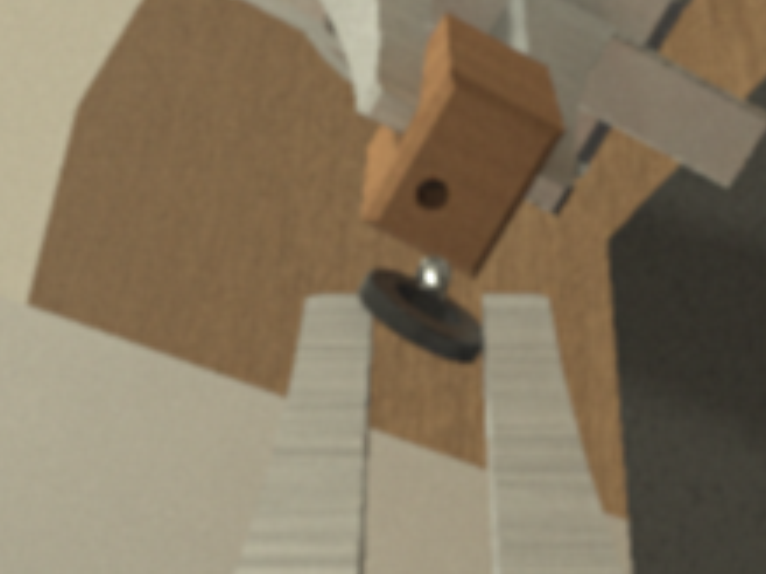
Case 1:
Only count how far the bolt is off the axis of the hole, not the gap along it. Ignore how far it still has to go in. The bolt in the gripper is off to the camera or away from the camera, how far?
To the camera, 1.1 mm.
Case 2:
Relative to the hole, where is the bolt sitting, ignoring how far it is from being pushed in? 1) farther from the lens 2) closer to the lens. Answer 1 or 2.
2
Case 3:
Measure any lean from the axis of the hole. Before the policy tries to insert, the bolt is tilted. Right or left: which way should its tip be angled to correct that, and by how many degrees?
Left, 4 degrees
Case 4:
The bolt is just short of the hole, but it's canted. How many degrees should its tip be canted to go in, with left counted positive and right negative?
+4°
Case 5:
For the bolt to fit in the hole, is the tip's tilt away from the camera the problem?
Yes
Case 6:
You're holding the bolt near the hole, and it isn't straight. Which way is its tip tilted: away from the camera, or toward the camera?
away
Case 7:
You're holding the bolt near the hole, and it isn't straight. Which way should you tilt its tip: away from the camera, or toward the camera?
toward
